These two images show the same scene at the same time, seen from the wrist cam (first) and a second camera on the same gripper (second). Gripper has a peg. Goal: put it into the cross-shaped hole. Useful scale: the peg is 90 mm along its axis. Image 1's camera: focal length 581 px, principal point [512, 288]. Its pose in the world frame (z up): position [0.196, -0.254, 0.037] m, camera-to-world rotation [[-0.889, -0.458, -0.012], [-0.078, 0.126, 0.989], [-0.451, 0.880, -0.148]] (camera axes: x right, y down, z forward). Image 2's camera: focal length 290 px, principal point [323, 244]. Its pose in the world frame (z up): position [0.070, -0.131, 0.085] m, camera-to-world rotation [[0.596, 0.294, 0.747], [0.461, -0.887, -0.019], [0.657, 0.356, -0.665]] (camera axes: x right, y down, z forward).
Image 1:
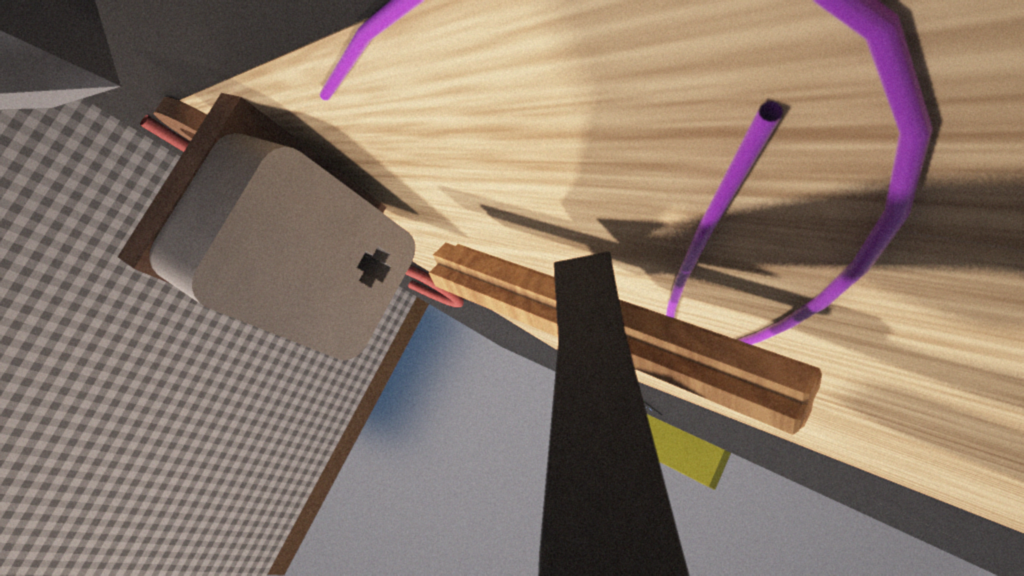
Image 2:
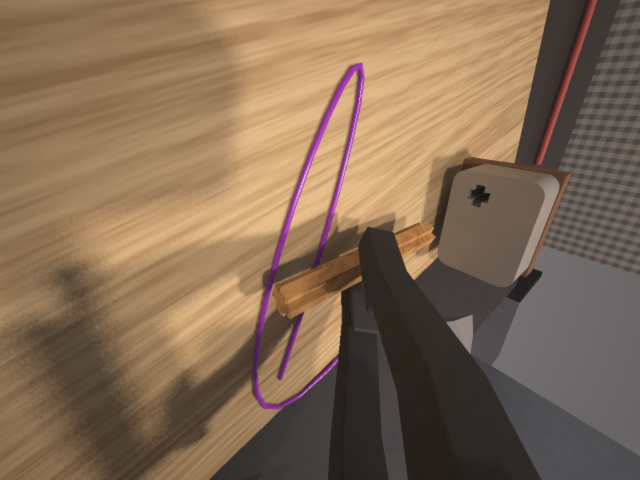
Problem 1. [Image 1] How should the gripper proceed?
Roll the peg 23 degrees counterclockwise, as seen from its rear end. Shift the peg 9 mm down in the image and 13 mm away from the camera. Then push it straight in.
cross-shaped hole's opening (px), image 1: [374, 267]
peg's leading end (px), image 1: [444, 264]
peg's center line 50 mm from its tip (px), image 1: [610, 326]
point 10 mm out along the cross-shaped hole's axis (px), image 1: [395, 276]
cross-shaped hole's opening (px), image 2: [477, 196]
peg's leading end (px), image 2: [425, 232]
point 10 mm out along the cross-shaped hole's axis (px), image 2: [469, 199]
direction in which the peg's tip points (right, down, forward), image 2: [0.76, -0.29, 0.58]
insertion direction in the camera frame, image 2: [0.75, -0.29, 0.59]
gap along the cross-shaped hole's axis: 38 mm
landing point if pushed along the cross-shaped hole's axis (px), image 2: [460, 215]
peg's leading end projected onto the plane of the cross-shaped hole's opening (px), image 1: [355, 229]
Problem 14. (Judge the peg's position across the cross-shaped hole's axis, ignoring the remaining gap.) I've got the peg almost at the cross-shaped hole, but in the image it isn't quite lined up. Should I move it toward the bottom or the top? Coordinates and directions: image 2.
top
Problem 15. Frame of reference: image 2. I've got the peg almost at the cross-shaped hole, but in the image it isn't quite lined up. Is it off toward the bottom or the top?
bottom
